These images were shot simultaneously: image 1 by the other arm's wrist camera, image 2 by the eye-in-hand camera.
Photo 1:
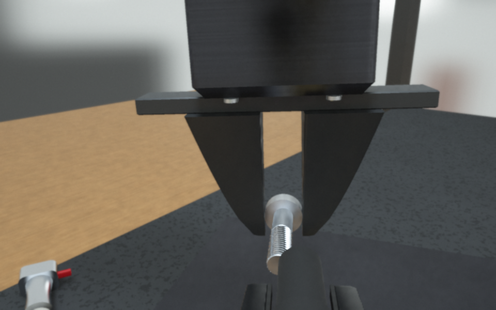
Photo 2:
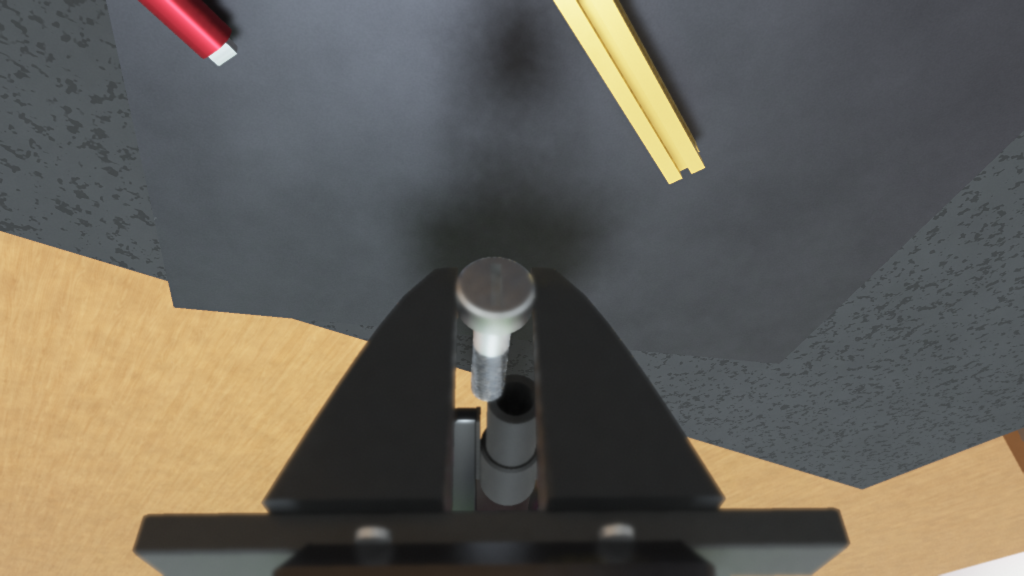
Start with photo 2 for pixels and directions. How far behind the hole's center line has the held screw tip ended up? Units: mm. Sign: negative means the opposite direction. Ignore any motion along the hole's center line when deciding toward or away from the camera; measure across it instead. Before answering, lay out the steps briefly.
Photo 2: tip at (487, 387), hole at (515, 398)
Photo 1: tip at (278, 265), hole at (299, 264)
Let g be the gap along the axis, d the offset away from photo 2's camera, and s the offset to the right in photo 2
s ≈ -6.7 mm
In photo 2 it looks 2.0 mm out along the axis: 0.49 g + 0.87 d + 0.04 s = 2.0
In photo 1 it looks -0.1 mm out along the axis: 0.57 g - 0.82 d + 0.02 s = -0.1
Solving: g = 2.1 mm, d = 1.4 mm
Answer: 1.4
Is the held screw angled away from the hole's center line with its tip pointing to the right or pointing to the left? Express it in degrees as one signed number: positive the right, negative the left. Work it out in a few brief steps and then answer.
Tip at (487, 387)
30 mm back along its center line: (493, 312)
If it were straight, that would be at (489, 312)
The difference has a component of 4.3 px to the right
At about 4.97 px/mm, that's 4.3 / 4.97 = 0.9 mm
Its tail end leans asin(0.9 / 30) = 2° that way, so its tip points to the left
Answer: -2
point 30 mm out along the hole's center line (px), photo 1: (297, 218)
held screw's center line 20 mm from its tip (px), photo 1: (281, 233)
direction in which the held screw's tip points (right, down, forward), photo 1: [-0.13, 0.31, -0.94]
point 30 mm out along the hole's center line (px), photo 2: (521, 325)
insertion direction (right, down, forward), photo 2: [-0.04, 0.61, 0.79]
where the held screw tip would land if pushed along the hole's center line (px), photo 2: (487, 391)
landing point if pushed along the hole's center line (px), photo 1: (278, 269)
